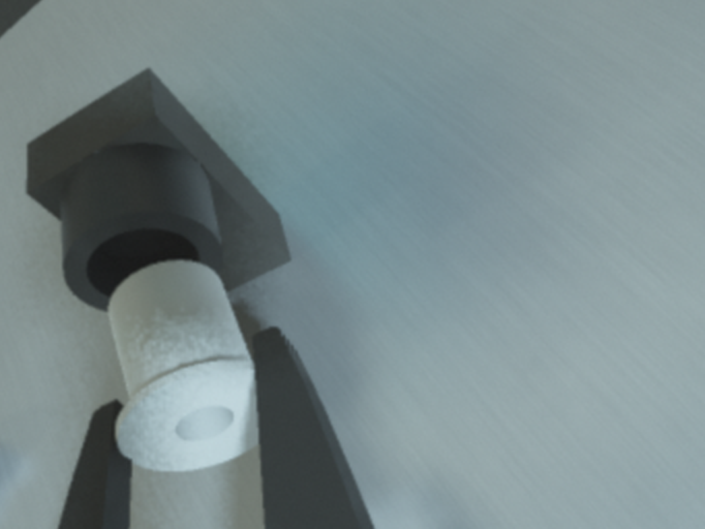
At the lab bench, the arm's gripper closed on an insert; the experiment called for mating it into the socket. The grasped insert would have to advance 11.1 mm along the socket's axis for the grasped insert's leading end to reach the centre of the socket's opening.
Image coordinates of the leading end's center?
[166, 302]
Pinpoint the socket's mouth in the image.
[143, 267]
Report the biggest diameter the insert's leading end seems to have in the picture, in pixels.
117 px
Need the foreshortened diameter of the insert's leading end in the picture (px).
75 px
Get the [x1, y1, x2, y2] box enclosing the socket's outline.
[86, 228, 199, 301]
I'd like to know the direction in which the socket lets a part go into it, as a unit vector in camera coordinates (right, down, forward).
[-0.21, -0.78, 0.59]
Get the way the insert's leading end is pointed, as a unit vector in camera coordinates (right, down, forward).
[-0.32, -0.72, 0.62]
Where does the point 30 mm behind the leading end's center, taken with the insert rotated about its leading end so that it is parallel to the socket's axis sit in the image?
[183, 416]
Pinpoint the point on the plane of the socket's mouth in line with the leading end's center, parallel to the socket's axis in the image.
[160, 265]
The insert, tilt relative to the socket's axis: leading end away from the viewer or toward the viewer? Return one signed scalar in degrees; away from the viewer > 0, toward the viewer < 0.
+4
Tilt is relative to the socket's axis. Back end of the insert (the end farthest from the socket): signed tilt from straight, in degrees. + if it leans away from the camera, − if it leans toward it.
-4°
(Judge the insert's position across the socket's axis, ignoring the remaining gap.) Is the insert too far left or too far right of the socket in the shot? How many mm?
Right, 4 mm
